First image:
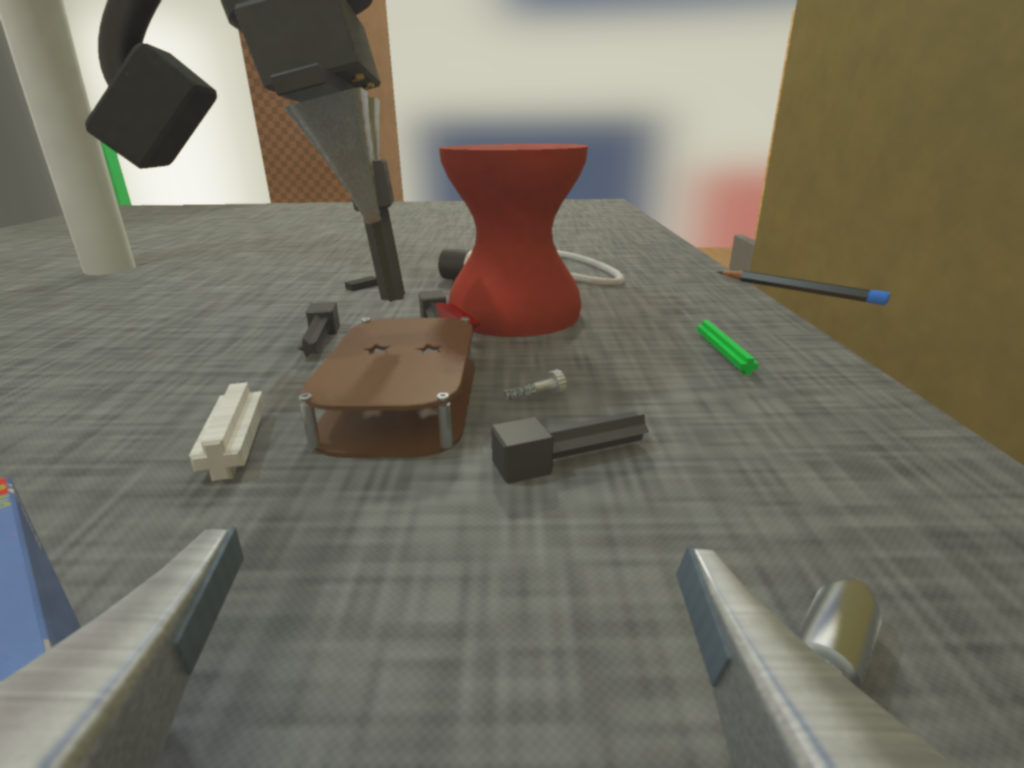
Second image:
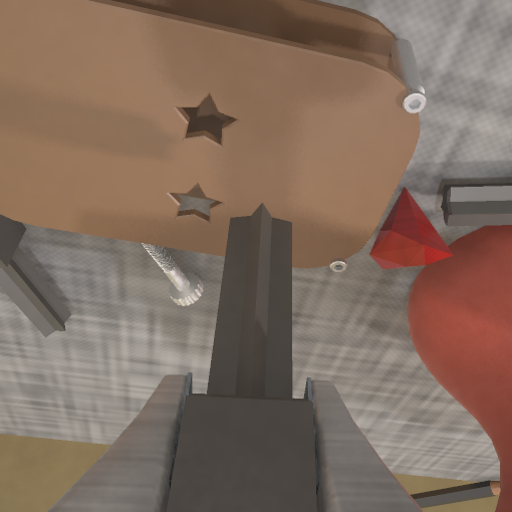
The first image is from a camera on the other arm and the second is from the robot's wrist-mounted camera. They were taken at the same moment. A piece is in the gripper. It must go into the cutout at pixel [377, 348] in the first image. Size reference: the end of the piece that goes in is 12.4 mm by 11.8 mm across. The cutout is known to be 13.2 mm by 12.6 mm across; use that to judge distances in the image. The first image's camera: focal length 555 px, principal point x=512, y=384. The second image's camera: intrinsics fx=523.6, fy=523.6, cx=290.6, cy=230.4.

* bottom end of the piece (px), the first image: x=394, y=299
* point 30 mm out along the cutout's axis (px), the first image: x=369, y=287
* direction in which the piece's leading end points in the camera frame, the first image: [0.11, 0.90, 0.42]
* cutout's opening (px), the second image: x=205, y=122
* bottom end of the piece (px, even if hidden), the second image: x=260, y=224
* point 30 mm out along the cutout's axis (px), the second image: x=182, y=222
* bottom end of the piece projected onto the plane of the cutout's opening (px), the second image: x=266, y=161
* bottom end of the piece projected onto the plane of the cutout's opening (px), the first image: x=398, y=338

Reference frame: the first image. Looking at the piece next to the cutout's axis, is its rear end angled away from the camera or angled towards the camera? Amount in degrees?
2° away

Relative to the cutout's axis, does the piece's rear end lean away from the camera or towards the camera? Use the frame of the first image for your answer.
away

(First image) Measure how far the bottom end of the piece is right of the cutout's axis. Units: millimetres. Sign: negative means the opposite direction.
10.8

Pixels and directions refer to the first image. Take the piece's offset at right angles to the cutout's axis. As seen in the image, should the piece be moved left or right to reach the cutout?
Left

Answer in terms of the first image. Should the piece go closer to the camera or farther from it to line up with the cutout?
Closer

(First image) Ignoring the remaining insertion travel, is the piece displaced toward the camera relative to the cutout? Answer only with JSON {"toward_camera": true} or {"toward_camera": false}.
{"toward_camera": false}

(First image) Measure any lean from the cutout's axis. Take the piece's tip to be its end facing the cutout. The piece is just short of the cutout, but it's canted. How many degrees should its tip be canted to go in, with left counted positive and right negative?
+6°

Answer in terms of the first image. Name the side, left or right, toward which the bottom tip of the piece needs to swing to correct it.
left

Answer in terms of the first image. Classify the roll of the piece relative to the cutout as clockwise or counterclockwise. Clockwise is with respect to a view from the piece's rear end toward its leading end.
counterclockwise
